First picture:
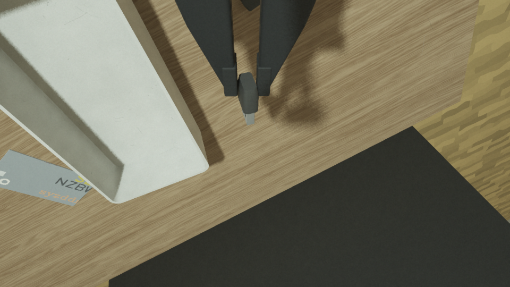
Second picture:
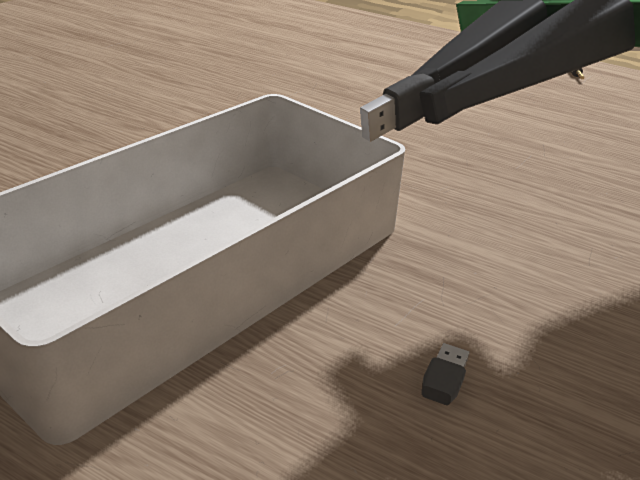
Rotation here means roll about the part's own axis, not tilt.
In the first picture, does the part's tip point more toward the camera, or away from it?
away
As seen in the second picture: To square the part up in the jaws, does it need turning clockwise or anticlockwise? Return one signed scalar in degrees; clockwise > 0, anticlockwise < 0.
-15
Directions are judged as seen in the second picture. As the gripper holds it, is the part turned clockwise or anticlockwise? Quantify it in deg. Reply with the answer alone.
15 degrees clockwise
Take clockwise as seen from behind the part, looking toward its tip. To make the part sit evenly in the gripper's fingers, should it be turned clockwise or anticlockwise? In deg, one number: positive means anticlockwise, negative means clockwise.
-15
